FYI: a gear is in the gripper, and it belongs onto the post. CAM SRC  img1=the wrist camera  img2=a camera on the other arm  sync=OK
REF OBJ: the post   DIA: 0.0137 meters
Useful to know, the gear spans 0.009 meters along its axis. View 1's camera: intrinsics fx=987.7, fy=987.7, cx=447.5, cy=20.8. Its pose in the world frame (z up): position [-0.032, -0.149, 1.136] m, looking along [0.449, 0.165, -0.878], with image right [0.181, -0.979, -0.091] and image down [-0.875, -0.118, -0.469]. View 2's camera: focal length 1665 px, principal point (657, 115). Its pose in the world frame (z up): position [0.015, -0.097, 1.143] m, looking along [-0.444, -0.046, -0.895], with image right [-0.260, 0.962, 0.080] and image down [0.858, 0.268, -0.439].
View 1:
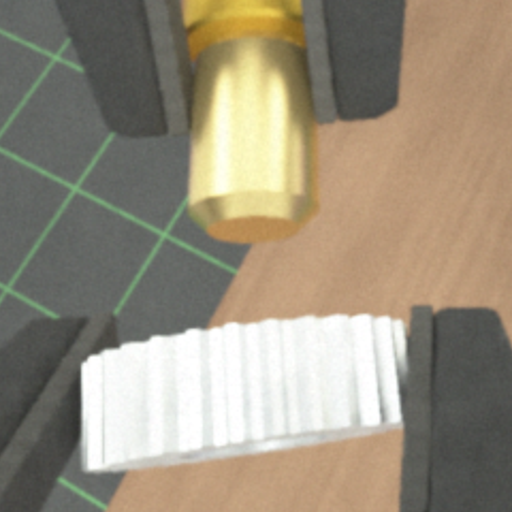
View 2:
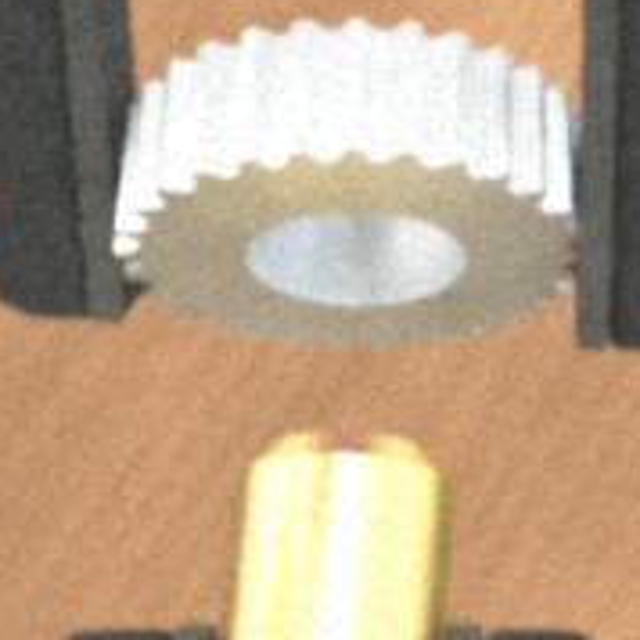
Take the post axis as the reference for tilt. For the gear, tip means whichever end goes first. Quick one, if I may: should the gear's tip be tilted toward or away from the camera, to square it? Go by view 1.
Away

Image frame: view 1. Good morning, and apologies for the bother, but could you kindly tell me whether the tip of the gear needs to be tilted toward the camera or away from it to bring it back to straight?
Away

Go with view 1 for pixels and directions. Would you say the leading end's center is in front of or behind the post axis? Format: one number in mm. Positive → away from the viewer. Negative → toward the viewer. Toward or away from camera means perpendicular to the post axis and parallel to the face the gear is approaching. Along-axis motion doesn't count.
-1.9

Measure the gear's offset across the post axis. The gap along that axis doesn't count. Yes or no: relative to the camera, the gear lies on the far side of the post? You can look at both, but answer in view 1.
No

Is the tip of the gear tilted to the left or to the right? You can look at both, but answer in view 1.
The tip is tilted to the left.
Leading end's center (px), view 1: (250, 347)
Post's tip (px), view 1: (254, 229)
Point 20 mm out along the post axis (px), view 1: (252, 435)
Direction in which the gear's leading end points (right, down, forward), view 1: [-0.14, -0.90, 0.41]
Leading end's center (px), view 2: (357, 261)
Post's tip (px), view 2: (349, 452)
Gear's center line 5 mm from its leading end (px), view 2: (359, 193)
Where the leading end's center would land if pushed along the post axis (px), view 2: (341, 444)
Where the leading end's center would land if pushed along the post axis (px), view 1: (252, 224)
